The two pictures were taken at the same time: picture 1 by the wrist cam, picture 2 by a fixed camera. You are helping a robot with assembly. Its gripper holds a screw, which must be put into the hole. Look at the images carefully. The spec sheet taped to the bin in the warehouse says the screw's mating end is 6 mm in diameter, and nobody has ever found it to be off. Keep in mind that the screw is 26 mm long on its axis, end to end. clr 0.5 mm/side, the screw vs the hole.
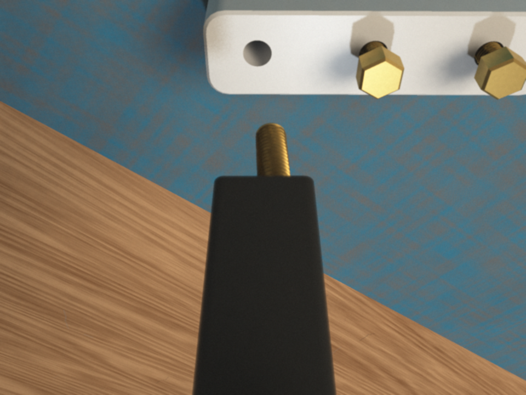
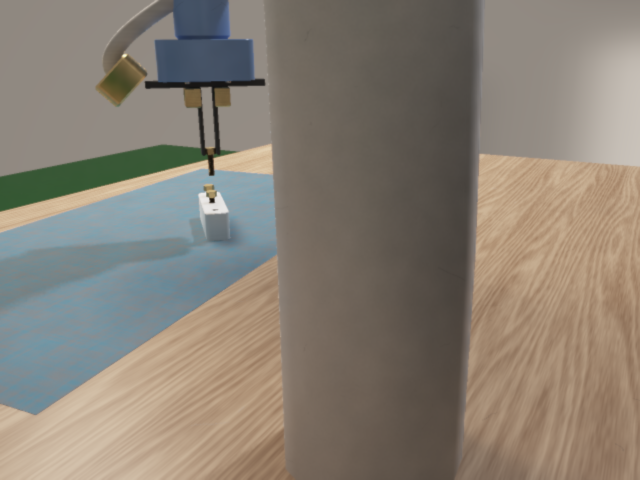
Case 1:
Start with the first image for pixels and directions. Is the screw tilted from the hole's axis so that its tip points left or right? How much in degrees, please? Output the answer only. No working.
left, 1.9°
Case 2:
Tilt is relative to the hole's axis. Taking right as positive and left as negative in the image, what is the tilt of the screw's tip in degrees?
-1.9°
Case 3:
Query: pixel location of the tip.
(270, 134)
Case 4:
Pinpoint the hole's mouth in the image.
(257, 53)
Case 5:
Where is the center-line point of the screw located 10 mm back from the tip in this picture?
(273, 169)
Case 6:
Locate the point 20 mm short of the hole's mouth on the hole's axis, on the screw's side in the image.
(256, 100)
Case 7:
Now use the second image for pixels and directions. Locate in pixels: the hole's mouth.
(214, 209)
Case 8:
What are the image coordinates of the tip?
(211, 175)
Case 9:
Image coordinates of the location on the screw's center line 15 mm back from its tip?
(210, 159)
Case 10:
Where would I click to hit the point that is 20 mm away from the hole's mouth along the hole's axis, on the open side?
(213, 189)
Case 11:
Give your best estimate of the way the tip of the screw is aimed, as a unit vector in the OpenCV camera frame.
[0.01, 0.96, 0.28]
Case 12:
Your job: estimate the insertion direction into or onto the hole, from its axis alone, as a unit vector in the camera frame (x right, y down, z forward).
[0.01, 0.95, 0.31]
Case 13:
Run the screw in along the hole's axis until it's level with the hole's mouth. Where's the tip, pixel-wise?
(214, 209)
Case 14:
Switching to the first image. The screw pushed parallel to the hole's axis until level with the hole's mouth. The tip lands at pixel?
(269, 51)
